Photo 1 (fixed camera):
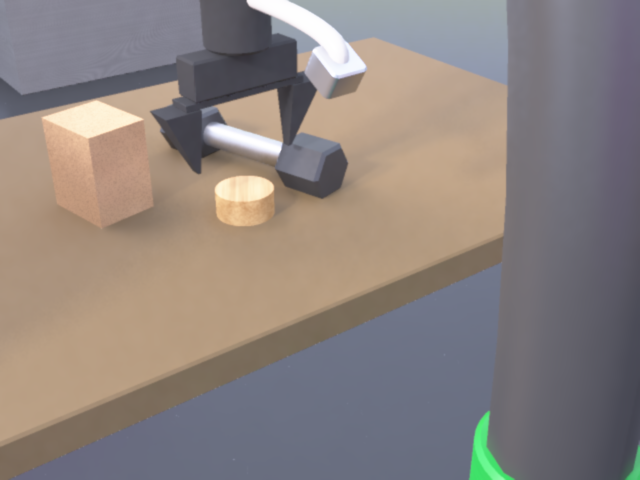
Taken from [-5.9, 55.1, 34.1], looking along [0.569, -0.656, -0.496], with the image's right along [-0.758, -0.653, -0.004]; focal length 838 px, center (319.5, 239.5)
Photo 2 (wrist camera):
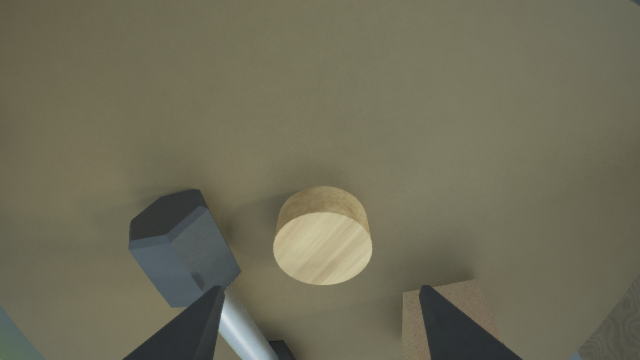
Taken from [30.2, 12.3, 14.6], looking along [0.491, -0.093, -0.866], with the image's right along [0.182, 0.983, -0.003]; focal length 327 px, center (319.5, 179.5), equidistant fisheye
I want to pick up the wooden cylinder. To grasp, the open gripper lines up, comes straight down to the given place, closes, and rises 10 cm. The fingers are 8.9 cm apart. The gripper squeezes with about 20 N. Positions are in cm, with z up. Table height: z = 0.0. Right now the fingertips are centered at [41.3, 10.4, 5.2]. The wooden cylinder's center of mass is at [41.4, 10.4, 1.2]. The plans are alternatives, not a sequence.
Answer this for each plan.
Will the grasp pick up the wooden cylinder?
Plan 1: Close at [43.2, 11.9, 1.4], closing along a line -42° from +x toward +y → No
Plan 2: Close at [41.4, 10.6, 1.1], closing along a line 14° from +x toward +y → Yes
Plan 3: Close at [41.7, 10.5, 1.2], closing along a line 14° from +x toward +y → Yes
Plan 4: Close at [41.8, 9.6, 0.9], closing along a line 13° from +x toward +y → Yes
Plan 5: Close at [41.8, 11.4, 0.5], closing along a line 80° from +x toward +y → Yes
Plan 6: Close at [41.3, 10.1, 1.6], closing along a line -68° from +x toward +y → Yes
